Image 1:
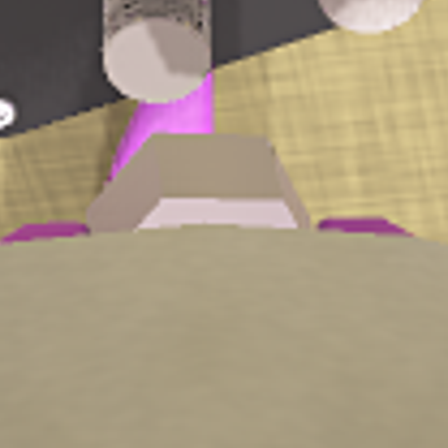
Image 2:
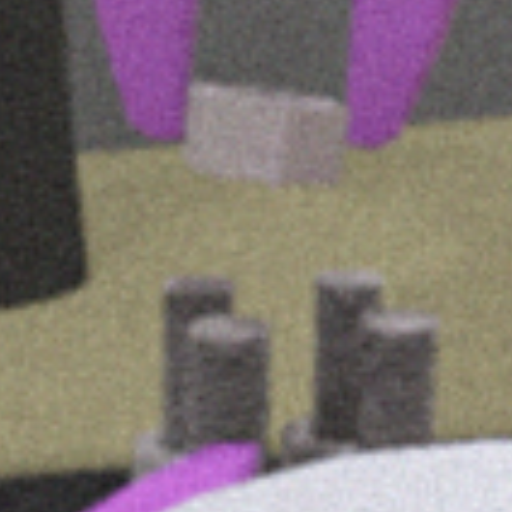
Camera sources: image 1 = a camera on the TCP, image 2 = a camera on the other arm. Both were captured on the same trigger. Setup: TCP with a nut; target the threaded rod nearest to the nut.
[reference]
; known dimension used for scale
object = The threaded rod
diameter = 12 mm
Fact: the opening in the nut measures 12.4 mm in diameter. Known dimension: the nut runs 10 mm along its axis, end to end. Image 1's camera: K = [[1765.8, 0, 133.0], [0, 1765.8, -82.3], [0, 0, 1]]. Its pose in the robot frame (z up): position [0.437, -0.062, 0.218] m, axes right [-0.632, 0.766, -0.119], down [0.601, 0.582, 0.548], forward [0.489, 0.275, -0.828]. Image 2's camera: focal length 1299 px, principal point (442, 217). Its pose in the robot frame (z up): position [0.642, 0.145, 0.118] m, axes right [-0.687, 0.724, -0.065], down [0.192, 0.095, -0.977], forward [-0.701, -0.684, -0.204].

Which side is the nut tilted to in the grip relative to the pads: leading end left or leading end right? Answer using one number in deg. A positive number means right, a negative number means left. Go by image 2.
-6

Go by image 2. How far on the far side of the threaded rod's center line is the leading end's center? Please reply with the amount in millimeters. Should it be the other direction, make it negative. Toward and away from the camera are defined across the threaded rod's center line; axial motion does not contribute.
-3.0

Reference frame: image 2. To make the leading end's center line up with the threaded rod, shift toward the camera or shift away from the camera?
away
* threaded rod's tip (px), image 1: (156, 62)
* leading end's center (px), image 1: (197, 210)
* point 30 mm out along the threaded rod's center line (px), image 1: (154, 249)
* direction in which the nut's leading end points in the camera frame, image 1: [-0.09, -0.50, 0.86]
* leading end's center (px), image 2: (259, 172)
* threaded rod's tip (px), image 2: (230, 325)
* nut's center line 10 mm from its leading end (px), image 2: (269, 98)
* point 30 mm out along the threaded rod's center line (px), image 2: (233, 109)
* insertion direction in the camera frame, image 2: [-0.04, 0.99, 0.17]
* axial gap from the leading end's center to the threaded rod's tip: 21.9 mm
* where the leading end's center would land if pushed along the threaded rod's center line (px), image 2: (257, 331)
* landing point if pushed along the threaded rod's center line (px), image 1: (195, 78)

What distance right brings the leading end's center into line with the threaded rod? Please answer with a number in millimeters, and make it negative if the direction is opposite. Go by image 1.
-4.2

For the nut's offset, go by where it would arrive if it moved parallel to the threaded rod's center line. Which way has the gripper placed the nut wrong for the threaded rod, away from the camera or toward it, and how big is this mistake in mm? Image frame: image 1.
Away from the camera, 2.2 mm.

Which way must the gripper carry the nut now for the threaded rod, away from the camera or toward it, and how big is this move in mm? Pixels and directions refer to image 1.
Toward the camera, 2.2 mm.
